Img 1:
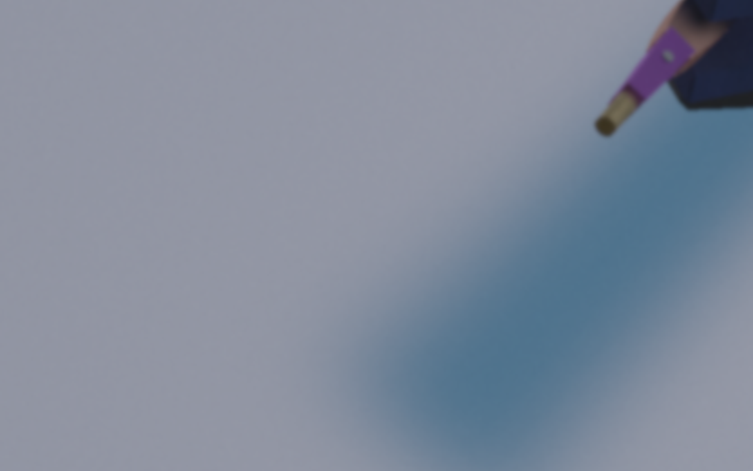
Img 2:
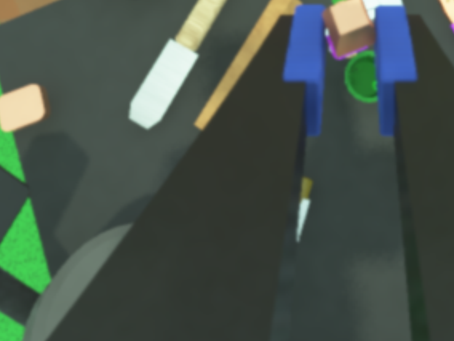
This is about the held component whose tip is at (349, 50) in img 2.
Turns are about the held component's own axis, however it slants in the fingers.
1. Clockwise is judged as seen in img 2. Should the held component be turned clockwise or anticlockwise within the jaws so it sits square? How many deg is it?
clockwise, 21 degrees
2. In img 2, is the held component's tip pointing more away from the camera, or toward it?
away
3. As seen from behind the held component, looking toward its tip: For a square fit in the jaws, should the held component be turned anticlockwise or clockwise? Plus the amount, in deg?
clockwise, 21 degrees
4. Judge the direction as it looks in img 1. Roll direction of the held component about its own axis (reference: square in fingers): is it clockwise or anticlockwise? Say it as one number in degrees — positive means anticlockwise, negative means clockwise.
-21
